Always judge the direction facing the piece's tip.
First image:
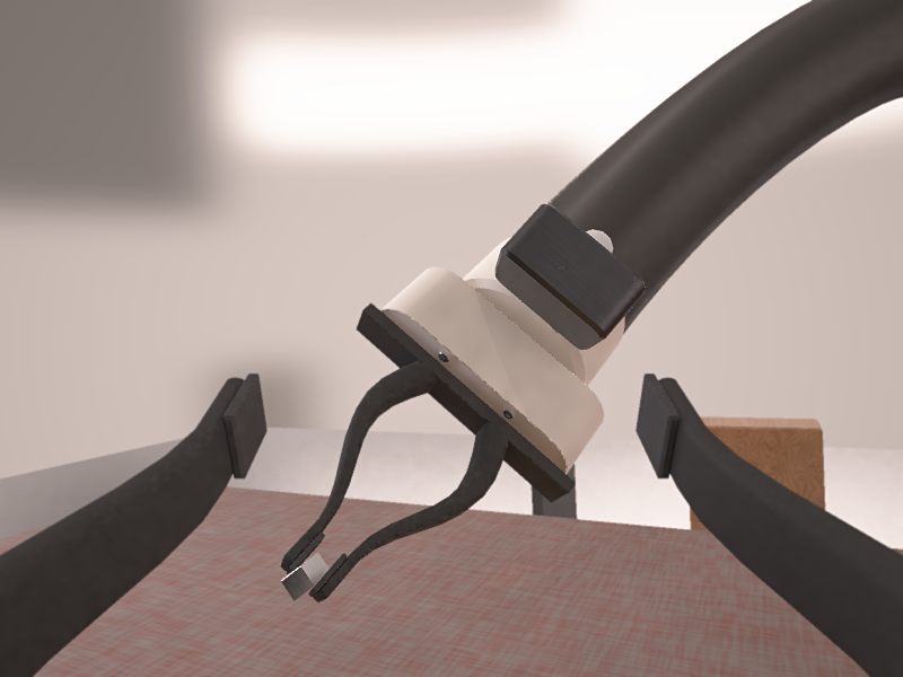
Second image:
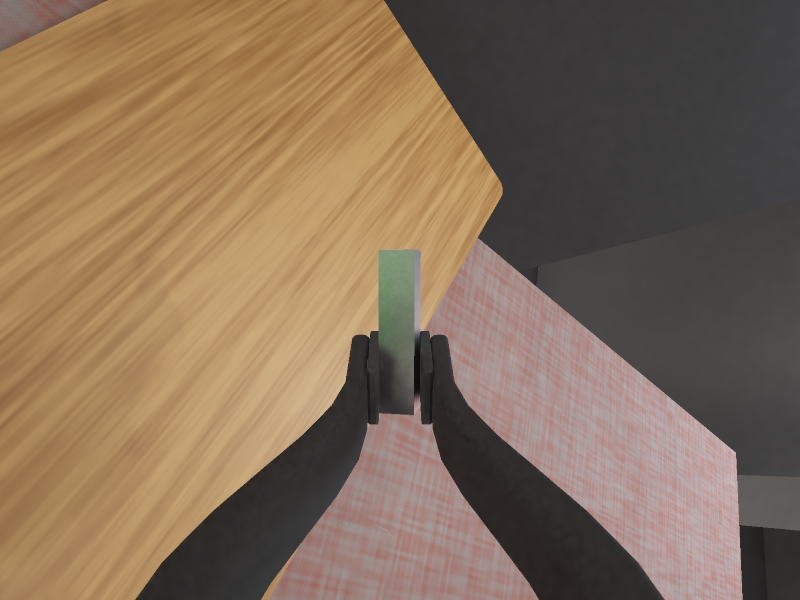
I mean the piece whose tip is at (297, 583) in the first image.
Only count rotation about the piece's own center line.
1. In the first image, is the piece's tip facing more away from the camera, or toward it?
Toward
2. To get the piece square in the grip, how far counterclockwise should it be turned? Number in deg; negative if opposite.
12
